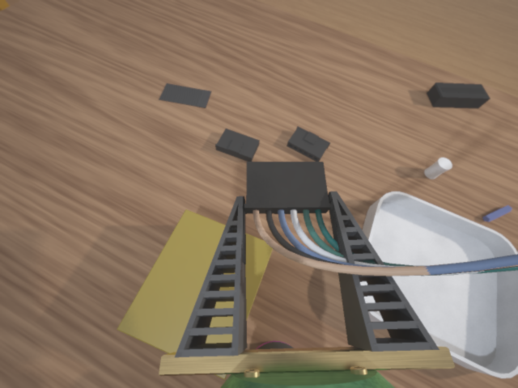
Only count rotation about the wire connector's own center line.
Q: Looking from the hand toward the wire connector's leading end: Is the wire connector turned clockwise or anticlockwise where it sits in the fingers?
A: Clockwise
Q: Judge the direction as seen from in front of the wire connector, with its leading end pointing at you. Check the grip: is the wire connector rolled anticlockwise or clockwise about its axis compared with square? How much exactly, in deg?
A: 4.8° anticlockwise
